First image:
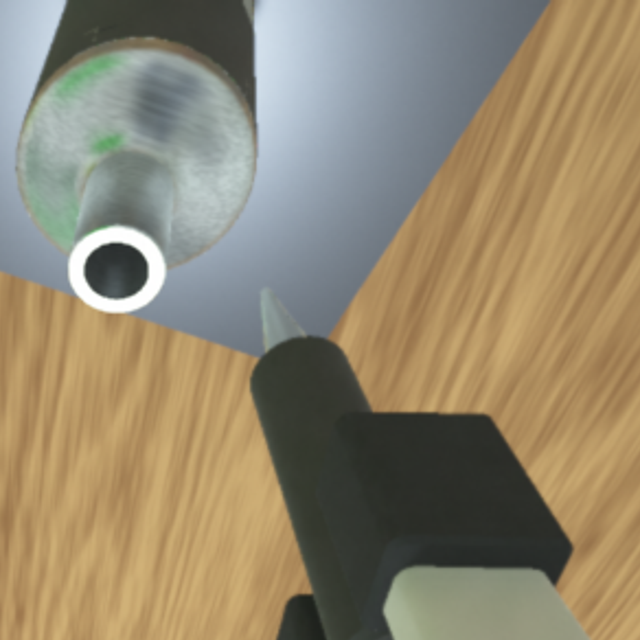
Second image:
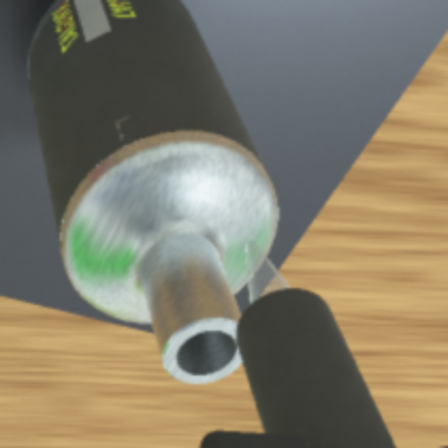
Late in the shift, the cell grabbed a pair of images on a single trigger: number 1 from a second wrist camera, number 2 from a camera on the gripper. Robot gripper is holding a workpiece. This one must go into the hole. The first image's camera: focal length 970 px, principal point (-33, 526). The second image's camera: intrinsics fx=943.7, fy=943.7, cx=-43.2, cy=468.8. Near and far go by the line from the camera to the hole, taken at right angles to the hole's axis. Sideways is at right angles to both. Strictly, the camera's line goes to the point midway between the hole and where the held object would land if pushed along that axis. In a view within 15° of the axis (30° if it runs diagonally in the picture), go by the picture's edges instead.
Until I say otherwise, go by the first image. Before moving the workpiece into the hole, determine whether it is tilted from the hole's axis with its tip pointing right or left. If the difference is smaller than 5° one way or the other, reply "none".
left
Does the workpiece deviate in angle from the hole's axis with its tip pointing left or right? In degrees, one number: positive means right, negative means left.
-8
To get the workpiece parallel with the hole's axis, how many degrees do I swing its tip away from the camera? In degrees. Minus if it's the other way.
-5
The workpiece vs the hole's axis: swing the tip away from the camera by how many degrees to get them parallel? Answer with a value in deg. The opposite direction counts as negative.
-5
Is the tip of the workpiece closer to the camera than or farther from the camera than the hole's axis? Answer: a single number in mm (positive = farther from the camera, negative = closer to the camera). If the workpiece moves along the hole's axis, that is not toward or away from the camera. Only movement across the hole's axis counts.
2.9
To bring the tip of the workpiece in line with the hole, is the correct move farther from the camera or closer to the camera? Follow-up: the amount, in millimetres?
2.9 mm closer
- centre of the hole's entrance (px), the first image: (116, 271)
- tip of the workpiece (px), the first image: (265, 292)
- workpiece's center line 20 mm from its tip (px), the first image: (292, 362)
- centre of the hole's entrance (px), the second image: (206, 353)
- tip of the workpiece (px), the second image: (250, 244)
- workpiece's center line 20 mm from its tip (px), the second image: (277, 313)
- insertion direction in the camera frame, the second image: [-0.04, -0.75, 0.66]
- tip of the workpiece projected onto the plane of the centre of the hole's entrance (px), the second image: (249, 243)
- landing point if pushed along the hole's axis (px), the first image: (265, 291)
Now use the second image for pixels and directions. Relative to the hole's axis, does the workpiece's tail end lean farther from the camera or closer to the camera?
closer
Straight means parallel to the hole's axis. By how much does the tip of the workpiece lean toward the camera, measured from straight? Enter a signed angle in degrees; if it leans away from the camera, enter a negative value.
-10°
